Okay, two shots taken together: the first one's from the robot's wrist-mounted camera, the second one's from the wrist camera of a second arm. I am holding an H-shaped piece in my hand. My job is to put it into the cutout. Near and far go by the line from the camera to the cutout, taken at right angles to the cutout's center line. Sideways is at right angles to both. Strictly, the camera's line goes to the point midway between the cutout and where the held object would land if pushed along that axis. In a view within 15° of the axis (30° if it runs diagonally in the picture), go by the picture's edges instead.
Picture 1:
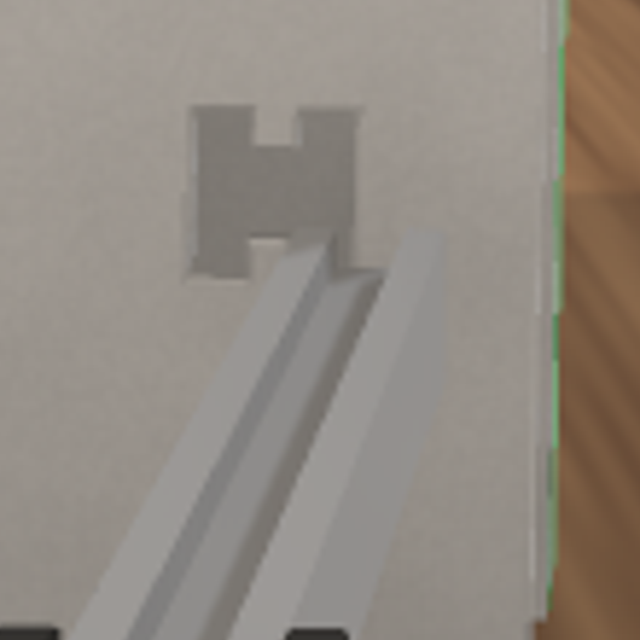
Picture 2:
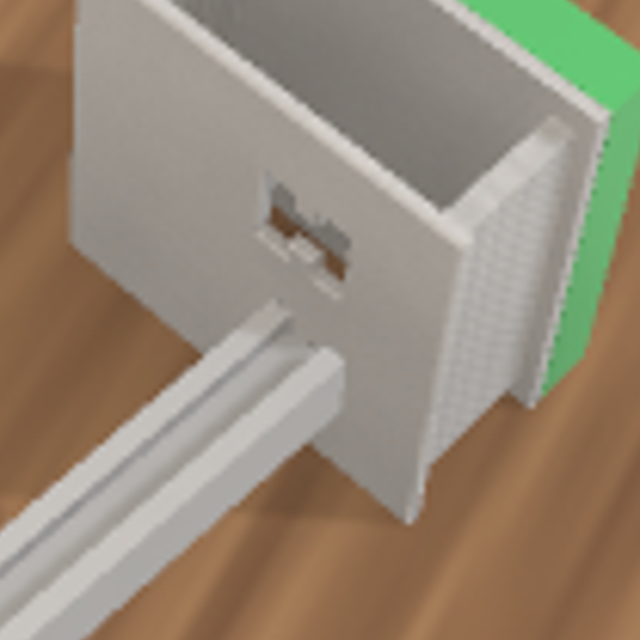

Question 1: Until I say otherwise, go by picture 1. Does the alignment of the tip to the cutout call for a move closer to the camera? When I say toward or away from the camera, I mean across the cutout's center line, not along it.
Yes
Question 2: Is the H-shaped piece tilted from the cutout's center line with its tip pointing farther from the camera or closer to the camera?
Closer
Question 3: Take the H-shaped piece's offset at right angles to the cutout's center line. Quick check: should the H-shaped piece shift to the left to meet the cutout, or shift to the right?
It should shift to the left.
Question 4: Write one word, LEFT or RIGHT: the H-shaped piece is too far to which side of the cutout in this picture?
RIGHT
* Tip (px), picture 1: (372, 302)
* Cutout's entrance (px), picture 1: (272, 196)
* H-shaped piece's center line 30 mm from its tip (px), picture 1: (266, 542)
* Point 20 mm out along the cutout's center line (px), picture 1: (212, 300)
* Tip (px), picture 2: (309, 353)
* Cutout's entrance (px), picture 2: (301, 236)
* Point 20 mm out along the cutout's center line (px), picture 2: (152, 368)
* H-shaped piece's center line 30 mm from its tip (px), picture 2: (69, 561)
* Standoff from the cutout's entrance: 7 mm
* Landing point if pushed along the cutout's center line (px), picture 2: (357, 309)
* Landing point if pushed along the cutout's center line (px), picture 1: (385, 266)
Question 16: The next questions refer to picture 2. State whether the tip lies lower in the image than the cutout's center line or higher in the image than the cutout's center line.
Lower
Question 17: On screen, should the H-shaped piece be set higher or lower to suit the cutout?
higher
